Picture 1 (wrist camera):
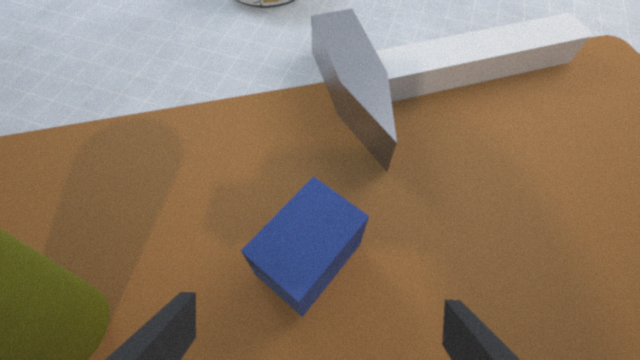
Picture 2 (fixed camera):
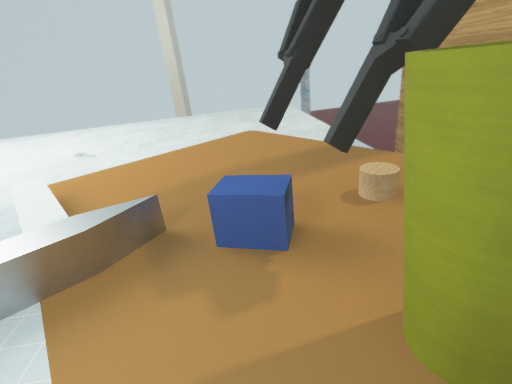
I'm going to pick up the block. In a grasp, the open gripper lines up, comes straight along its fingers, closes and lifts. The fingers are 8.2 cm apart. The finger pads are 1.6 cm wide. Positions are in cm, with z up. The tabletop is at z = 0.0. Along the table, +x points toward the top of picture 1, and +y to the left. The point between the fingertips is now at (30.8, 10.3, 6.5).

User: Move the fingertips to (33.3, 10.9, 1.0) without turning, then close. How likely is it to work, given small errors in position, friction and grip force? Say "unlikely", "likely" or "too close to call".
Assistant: too close to call
